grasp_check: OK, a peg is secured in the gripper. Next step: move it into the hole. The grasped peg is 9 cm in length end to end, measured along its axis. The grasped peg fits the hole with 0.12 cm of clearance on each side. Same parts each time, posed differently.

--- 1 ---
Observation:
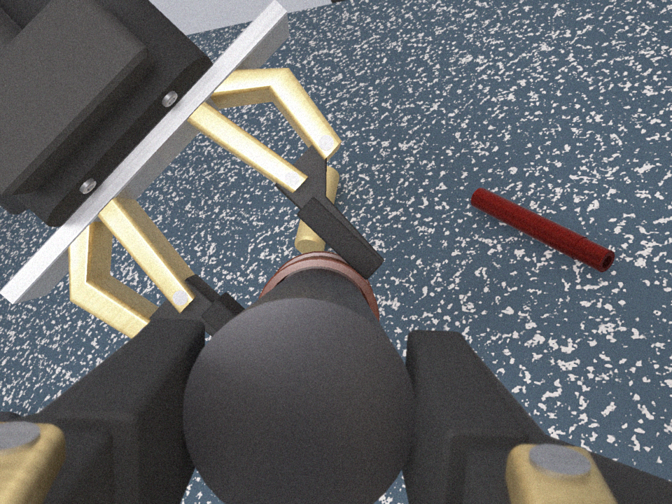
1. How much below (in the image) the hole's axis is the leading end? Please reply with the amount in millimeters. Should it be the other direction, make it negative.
-0.7

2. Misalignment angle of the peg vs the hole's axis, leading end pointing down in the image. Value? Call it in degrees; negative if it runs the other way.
0.0

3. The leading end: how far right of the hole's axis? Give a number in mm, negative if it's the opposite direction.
0.1
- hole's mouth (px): (317, 320)
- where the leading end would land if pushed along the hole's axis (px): (317, 318)

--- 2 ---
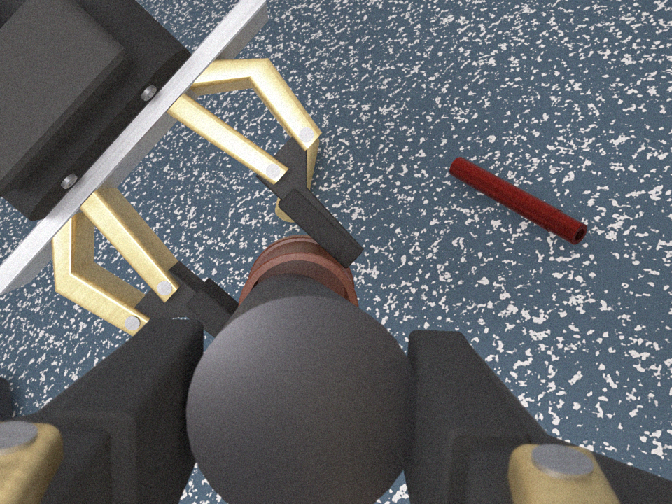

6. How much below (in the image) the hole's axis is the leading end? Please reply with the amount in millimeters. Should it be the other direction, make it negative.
1.2

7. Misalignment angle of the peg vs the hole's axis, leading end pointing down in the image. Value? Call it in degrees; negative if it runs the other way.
6.1

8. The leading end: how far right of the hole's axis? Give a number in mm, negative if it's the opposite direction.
-2.2
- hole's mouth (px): (298, 312)
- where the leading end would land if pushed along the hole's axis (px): (291, 316)

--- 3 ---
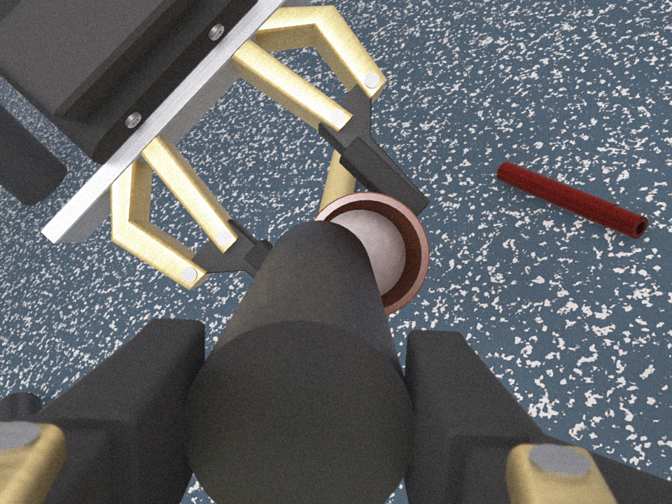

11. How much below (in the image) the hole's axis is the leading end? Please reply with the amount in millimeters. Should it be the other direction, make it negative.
4.5

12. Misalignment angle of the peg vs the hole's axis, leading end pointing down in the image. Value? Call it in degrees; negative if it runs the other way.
-10.7

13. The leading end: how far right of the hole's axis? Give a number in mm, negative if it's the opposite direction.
-12.9
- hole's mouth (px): (366, 255)
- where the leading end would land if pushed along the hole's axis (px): (319, 271)

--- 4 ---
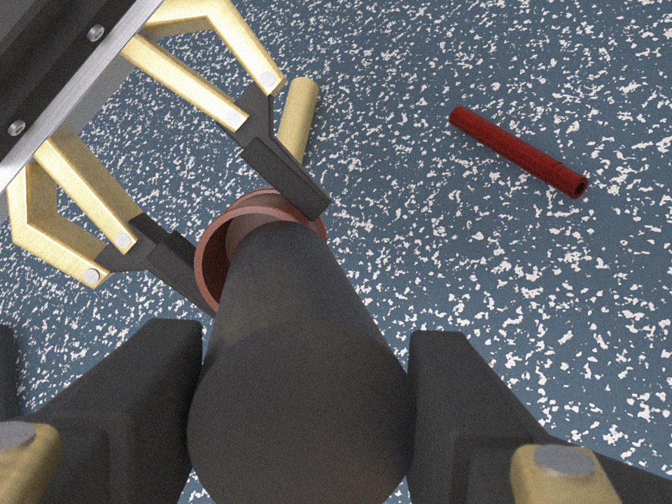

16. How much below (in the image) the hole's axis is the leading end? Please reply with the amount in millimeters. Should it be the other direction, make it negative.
0.1

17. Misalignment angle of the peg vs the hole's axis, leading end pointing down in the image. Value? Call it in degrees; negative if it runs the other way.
0.0

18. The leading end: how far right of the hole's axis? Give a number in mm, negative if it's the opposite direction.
7.9
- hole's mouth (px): (256, 267)
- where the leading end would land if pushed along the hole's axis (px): (284, 267)

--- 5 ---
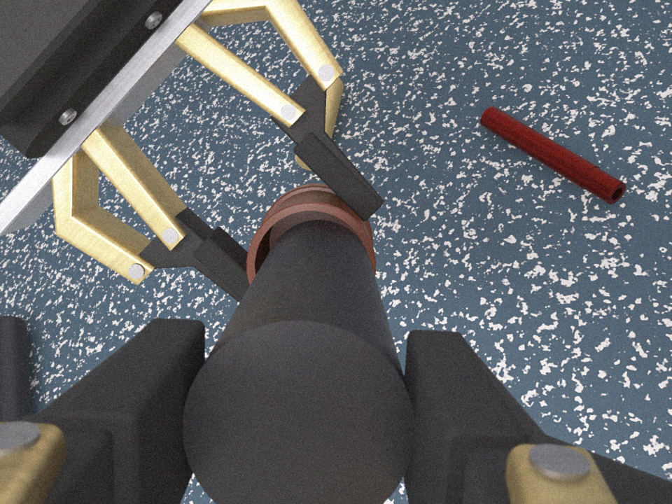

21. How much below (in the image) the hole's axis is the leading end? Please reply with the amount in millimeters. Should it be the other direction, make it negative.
1.2

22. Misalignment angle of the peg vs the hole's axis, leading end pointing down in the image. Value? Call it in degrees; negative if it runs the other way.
0.0

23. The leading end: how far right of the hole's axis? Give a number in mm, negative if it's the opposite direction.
2.1
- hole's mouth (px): (311, 266)
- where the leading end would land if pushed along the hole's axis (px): (318, 271)

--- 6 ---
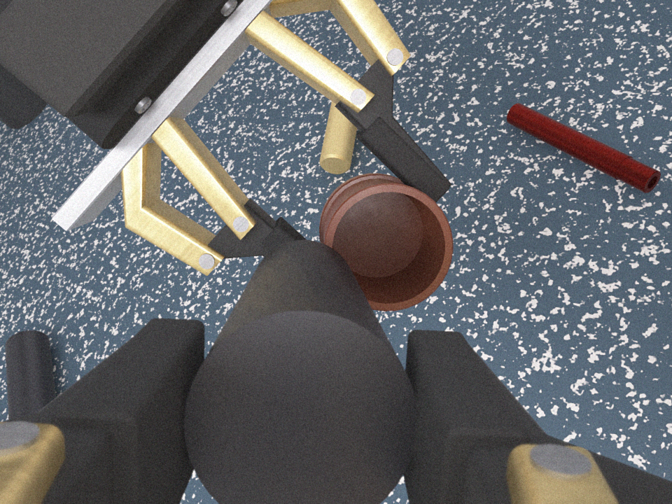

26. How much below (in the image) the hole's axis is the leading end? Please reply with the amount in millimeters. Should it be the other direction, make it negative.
11.6

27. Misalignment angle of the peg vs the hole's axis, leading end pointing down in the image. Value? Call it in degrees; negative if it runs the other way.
2.4

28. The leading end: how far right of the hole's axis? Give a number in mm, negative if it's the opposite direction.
-23.1
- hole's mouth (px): (388, 248)
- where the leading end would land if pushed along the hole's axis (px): (303, 290)

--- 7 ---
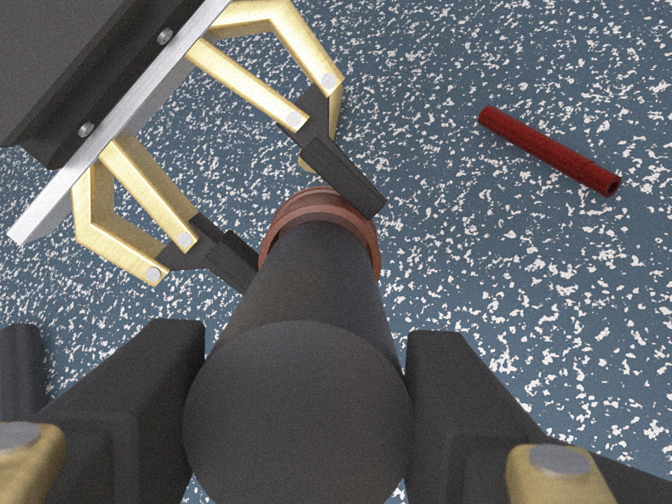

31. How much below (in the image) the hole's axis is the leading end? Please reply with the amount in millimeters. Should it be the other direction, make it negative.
0.0

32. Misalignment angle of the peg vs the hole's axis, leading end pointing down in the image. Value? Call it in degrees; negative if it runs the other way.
0.0

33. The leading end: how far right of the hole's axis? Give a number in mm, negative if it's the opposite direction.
0.0
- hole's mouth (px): (319, 265)
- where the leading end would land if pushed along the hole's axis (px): (319, 265)

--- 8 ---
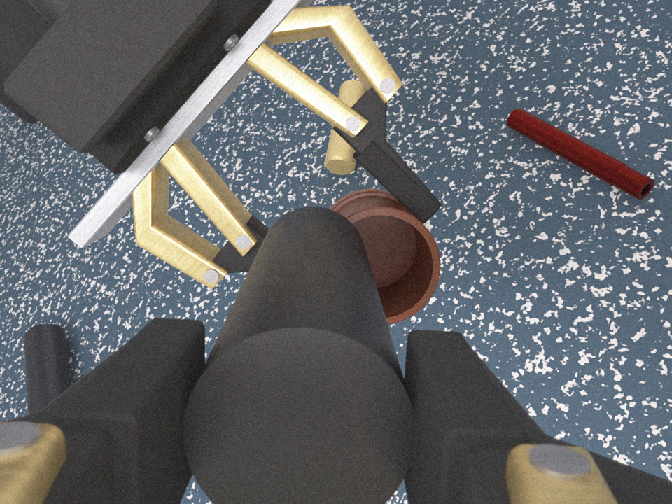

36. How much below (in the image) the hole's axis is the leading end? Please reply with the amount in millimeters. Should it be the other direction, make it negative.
-5.0

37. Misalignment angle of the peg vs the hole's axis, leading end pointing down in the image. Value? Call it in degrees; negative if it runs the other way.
-2.8

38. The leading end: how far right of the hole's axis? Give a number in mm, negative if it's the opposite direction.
-18.9
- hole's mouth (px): (380, 267)
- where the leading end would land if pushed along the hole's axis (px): (314, 250)
